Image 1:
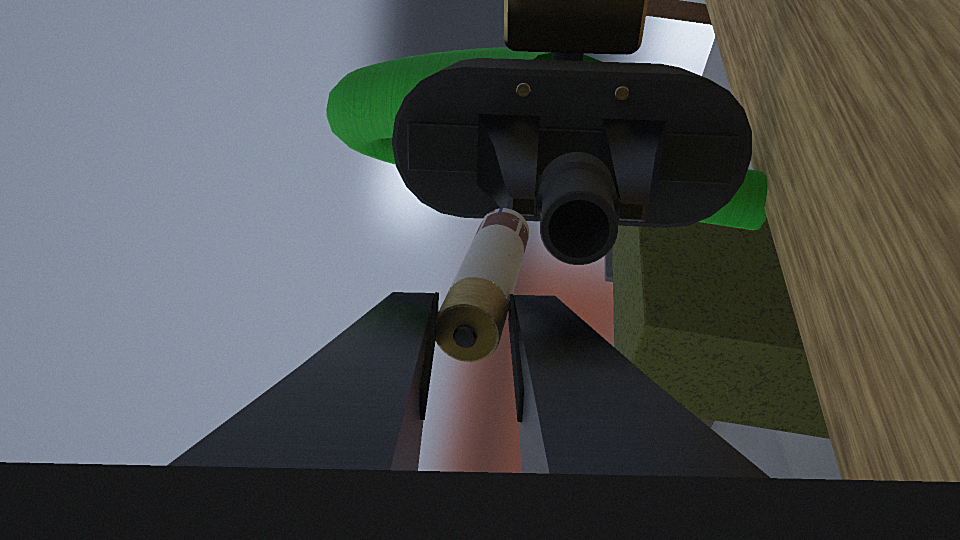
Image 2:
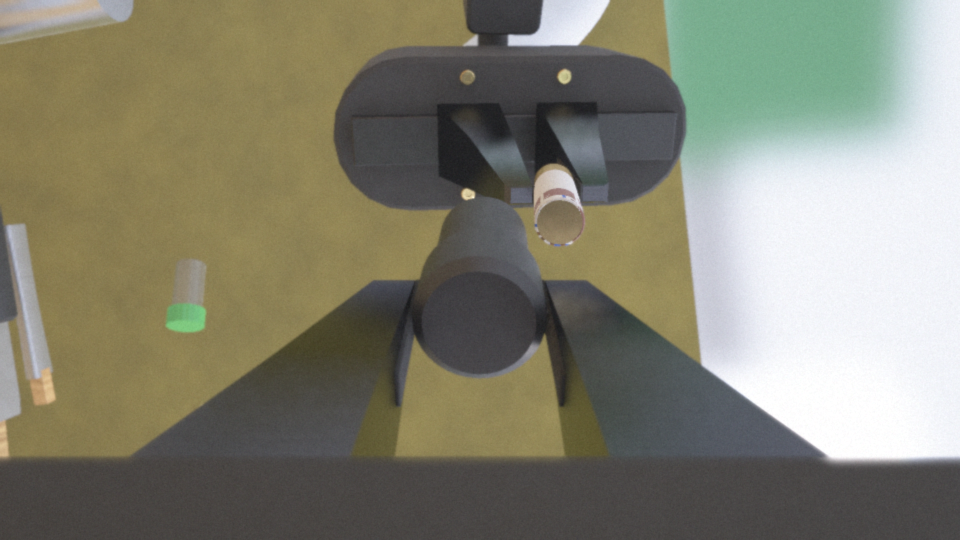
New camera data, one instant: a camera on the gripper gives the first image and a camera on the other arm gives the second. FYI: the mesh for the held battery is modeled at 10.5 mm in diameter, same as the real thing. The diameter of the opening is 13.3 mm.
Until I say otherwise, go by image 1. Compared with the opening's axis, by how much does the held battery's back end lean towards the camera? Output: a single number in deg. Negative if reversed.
-4
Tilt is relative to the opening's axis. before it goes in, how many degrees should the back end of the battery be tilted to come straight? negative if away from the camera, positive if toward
+4°
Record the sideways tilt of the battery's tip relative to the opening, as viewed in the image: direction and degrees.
Right, 3°
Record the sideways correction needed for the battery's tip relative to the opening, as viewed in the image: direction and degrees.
Left, 3°
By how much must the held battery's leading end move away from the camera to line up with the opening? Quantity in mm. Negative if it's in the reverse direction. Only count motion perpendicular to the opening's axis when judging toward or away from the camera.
+0.4
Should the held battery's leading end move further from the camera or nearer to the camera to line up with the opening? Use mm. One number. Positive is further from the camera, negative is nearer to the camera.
+0.4
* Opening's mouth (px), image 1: (578, 229)
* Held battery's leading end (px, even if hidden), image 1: (504, 231)
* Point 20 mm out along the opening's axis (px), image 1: (581, 259)
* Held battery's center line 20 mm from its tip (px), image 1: (490, 269)
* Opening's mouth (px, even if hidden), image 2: (483, 237)
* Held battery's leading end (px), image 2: (559, 222)
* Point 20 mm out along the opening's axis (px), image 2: (484, 208)
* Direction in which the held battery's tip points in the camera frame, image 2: [-0.07, 0.31, -0.95]
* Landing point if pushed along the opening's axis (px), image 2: (562, 234)
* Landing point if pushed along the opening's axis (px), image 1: (507, 221)
